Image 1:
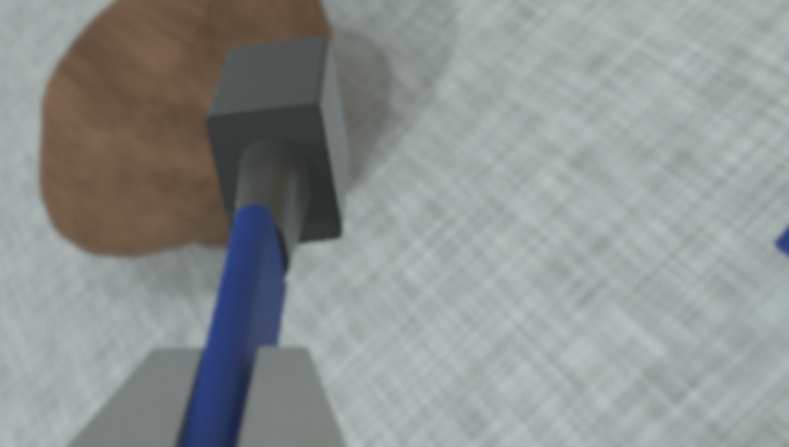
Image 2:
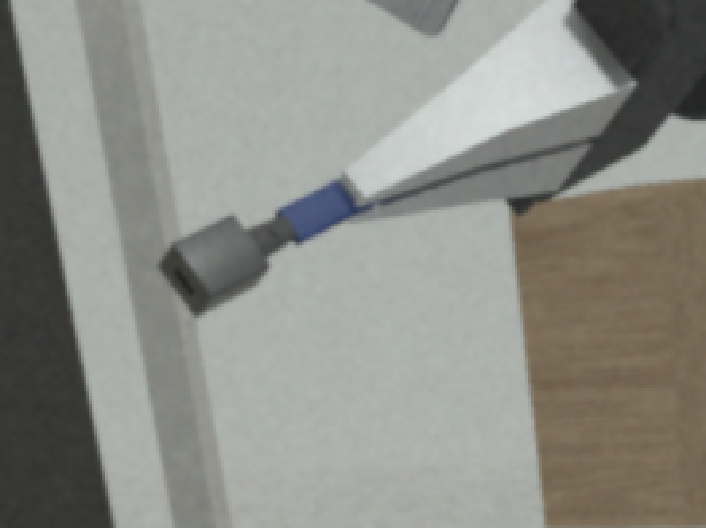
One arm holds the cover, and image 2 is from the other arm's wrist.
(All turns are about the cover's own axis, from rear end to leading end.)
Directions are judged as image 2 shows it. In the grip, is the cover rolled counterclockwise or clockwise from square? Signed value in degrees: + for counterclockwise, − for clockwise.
-7
